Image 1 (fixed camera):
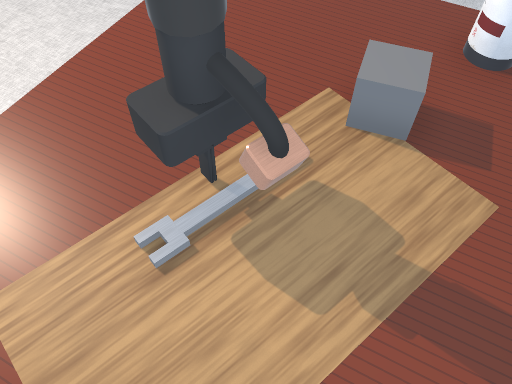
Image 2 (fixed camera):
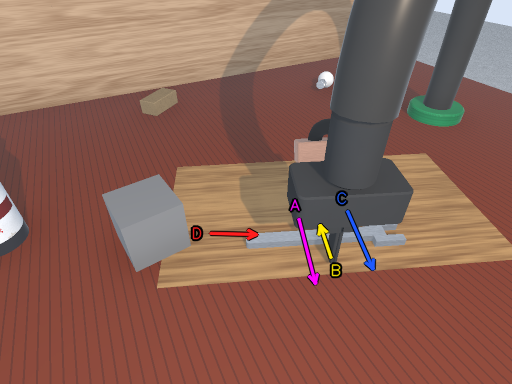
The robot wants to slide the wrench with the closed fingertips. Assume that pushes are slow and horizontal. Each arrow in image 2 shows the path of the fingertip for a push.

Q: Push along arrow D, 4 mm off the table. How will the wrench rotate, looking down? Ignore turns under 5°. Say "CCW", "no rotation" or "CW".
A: no rotation
